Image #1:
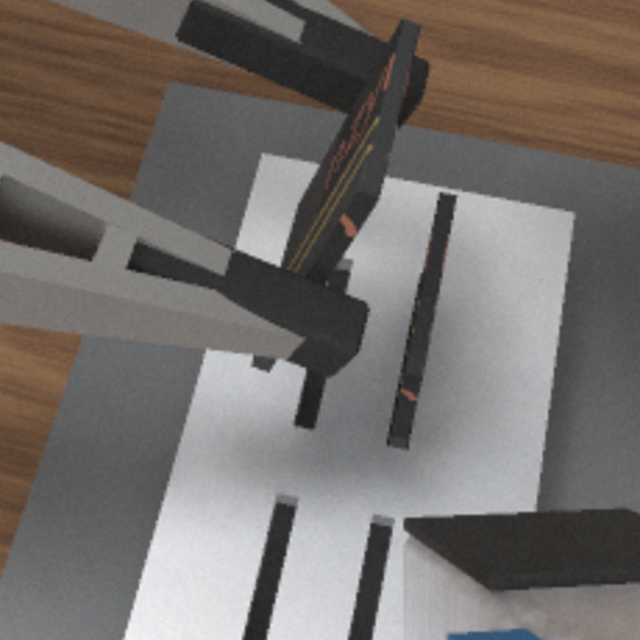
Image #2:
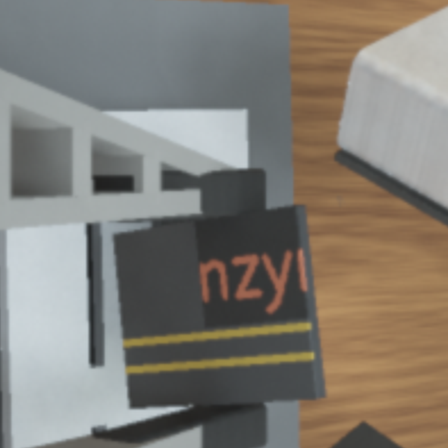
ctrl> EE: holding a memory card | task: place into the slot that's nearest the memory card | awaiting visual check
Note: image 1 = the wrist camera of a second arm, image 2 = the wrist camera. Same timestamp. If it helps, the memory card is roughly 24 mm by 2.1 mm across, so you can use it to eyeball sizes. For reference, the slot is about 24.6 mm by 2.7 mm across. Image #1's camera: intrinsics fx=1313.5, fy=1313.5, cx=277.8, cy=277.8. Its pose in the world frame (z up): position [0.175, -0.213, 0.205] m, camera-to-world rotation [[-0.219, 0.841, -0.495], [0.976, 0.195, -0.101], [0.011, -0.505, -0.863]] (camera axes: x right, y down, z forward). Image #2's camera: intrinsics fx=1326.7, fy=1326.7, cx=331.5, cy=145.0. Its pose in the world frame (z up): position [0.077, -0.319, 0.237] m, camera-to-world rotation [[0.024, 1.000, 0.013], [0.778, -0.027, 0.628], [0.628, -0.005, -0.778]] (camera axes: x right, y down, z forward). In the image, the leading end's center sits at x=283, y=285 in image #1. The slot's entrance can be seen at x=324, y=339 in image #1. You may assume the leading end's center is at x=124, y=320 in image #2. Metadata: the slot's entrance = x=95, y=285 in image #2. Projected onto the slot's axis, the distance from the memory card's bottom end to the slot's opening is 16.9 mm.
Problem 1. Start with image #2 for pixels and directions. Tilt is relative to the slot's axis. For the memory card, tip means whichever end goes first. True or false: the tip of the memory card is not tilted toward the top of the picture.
True

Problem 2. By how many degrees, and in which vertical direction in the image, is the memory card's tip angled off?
12° down

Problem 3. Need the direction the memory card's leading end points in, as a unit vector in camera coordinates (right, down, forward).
[-0.81, 0.15, 0.56]

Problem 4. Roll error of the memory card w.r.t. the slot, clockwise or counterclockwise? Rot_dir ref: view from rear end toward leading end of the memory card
clockwise

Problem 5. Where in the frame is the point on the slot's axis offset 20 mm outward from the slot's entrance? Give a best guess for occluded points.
x=166, y=296

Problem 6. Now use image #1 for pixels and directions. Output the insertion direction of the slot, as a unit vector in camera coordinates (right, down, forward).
[-0.01, 0.50, 0.86]

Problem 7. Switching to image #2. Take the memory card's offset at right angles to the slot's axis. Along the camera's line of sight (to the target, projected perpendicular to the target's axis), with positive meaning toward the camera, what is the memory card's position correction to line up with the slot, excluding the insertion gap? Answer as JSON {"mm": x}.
{"mm": -4}

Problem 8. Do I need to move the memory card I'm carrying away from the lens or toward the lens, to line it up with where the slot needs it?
I need to move it away from the lens.

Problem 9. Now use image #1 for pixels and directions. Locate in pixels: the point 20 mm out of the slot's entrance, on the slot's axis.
x=331, y=256

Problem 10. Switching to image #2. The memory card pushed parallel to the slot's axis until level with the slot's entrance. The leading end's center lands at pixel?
x=66, y=309

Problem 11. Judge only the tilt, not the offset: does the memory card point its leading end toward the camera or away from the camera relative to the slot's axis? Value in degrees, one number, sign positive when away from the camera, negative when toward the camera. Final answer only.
-14

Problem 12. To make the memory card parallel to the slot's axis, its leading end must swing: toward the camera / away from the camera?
away

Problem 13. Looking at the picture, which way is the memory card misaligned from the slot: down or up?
Down

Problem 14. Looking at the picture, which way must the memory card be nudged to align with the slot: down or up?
Up

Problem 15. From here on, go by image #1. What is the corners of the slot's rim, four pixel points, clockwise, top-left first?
x=333, y=255, x=353, y=259, x=314, y=430, x=292, y=426

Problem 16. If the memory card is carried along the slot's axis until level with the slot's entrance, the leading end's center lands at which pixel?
x=281, y=353

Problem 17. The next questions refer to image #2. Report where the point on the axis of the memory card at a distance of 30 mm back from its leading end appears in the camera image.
x=299, y=302
